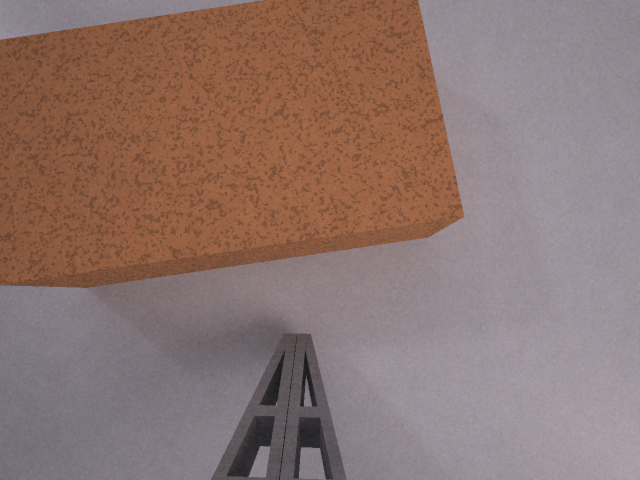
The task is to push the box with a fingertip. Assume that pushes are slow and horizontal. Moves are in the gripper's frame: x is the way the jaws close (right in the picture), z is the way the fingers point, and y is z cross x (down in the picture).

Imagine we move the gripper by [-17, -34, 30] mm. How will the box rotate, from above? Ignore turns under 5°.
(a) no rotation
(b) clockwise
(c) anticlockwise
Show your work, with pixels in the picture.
The push goes from [297, 345] to [253, 209].
In the picture, it goes mostly up.
The center of mass is at [233, 148]. Projected to the push's height, it's at [242, 161].
The push's line passes through the center of mass.
Pushing up, through the center of mass, slides it with almost no turn.
Answer: a

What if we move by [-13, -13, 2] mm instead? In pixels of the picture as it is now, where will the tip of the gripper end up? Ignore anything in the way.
[254, 310]

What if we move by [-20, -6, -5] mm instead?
[231, 343]
